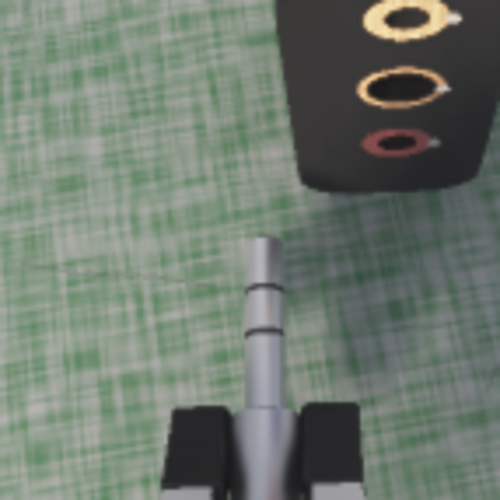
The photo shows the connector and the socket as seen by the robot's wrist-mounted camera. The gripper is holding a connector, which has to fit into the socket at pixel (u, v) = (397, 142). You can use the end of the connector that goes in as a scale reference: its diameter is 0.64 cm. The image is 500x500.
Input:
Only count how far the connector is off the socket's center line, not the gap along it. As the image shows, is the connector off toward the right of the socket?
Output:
No
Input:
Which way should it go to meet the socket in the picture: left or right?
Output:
Right
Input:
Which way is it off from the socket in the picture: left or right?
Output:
Left
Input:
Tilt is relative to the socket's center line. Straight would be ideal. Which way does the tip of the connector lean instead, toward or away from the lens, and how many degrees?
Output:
Away from the lens, 8°
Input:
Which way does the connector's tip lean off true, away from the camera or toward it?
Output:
Away
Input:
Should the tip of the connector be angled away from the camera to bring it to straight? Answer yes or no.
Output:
no
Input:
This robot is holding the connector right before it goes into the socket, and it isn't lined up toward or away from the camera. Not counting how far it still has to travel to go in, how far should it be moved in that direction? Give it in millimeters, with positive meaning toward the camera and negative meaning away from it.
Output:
+6.2 mm
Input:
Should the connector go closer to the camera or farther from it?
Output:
Closer
